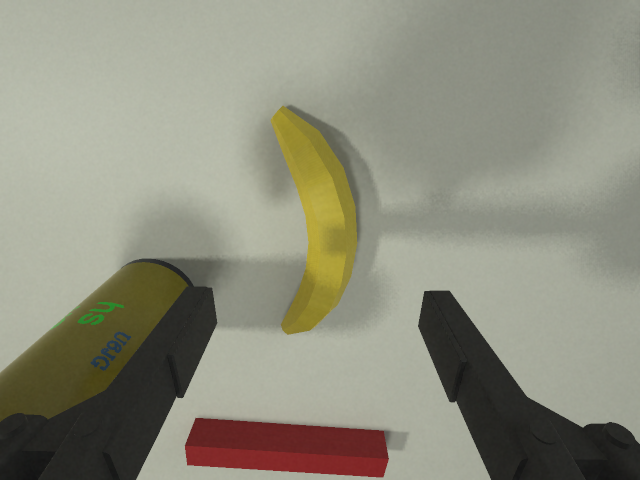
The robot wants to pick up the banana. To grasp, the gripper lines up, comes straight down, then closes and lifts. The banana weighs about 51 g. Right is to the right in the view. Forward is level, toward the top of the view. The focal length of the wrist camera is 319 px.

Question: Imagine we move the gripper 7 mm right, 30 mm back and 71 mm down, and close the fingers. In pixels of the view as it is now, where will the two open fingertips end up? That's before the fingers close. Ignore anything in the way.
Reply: (268, 275) and (392, 277)

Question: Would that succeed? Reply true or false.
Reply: true
